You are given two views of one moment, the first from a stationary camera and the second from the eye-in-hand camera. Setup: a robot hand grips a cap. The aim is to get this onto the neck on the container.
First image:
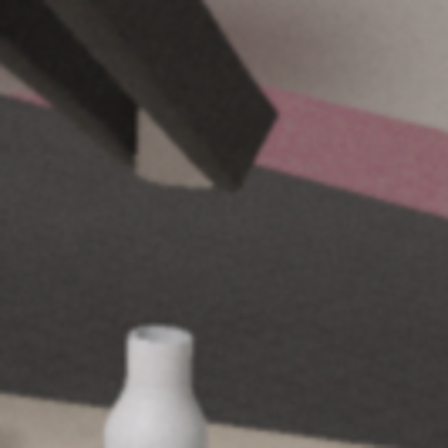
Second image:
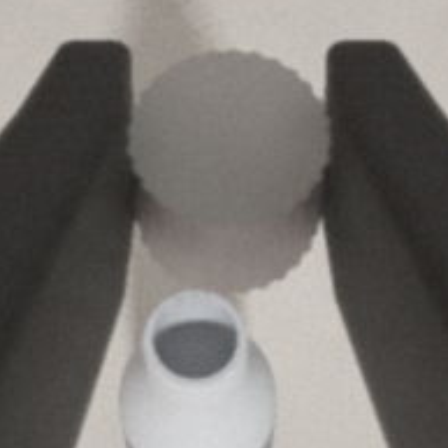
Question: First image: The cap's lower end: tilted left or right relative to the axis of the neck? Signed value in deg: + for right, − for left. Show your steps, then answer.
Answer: Lower end at x=183, y=176
10 mm back along its center line: x=185, y=132
If it were straight, that would be at x=185, y=132
The difference has a component of 0.0 px right
At about 4.7 px/mm, that's 0.0 / 4.7 = 0.0 mm
Its top leans asin(0.0 / 10) = 0° that way
So: 0
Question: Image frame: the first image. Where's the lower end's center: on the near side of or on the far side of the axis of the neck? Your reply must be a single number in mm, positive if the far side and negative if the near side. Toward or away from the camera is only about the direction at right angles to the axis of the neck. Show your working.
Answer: The first image: lower end at x=183, y=176, neck at x=160, y=335
The second image: lower end at x=228, y=208, neck at x=195, y=337
Let g be the gap along the axis, d the offset away from the first image's camera, and s the offset to the right in the first image
s ≈ 3.5 mm
In the first image it looks 35.8 mm out along the axis: 0.96 g + 0.29 d = 35.8
In the second image it looks 13.6 mm out along the axis: 0.35 g + 0.73 d + 0.58 s = 13.6
Solving: g = 38.0 mm, d = -2.4 mm
So: -2.4
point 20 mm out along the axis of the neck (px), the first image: x=164, y=251
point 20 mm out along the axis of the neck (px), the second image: x=192, y=278
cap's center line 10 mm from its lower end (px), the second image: x=228, y=166
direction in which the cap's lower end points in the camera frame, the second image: [0.00, 0.53, 0.85]
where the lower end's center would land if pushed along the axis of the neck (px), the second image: x=226, y=333
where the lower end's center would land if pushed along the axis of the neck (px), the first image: x=176, y=339
